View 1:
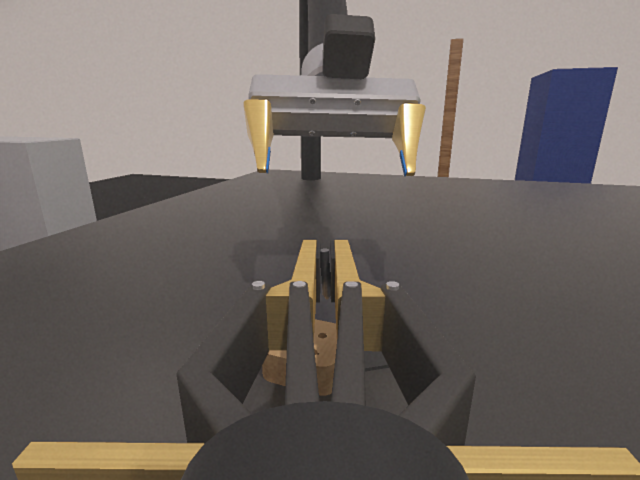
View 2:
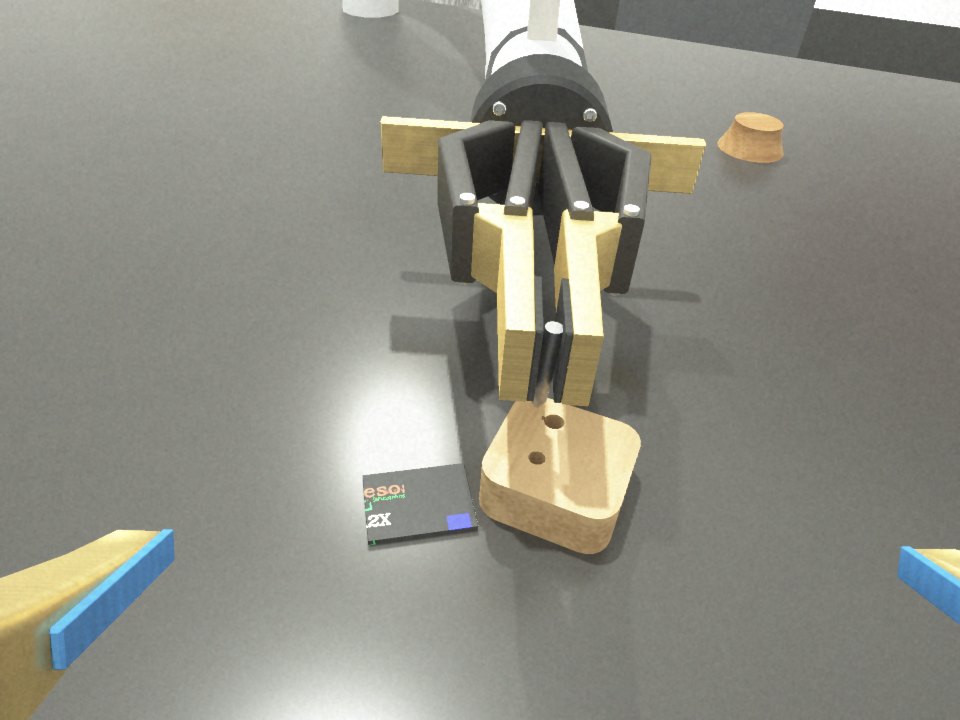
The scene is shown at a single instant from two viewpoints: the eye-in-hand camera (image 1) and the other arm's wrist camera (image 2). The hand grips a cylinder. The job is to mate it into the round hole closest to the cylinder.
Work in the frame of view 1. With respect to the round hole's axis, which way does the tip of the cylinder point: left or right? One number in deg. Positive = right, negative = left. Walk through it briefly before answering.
Tip at (327, 298)
20 mm back along its center line: (325, 263)
If it were straight, that would be at (327, 263)
The difference has a component of 2.2 px left
At about 1.97 px/mm, that's 2.2 / 1.97 = 1.1 mm
Its rear end leans asin(1.1 / 20) = 3° that way, so its tip points right
So: 3

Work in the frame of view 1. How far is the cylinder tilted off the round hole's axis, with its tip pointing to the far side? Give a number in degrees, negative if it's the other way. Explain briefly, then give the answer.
If it were straight, the cylinder would be seen about 62° from end-on
It's seen about 62° from end-on
Its rear end leans 62 - 62 = 0°
So: 0

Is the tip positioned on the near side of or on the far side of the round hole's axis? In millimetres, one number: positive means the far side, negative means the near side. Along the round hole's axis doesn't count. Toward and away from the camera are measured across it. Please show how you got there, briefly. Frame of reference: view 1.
View 1: tip at (327, 298), round hole at (322, 335)
View 2: tip at (536, 405), round hole at (537, 457)
Let g be the gap along the axis, d the offset away from view 1's camera, and s the offset to the right in view 1
s ≈ 2.5 mm
In view 1 it looks 18.8 mm out along the axis: 0.84 g + 0.55 d = 18.8
In view 2 it looks 13.9 mm out along the axis: 0.66 g - 0.75 d - 0.1 s = 13.9
Solving: g = 22.0 mm, d = 0.5 mm
So: 0.5
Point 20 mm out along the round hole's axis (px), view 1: (322, 302)
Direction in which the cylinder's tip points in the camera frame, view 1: [0.06, 0.94, 0.32]
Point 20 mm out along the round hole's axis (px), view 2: (544, 409)
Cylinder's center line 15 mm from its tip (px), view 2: (546, 364)
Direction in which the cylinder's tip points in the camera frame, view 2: [-0.11, 0.75, 0.66]
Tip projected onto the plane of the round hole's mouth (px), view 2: (528, 458)
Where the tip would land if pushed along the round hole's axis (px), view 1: (327, 334)

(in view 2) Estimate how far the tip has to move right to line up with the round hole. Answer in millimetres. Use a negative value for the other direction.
2.4
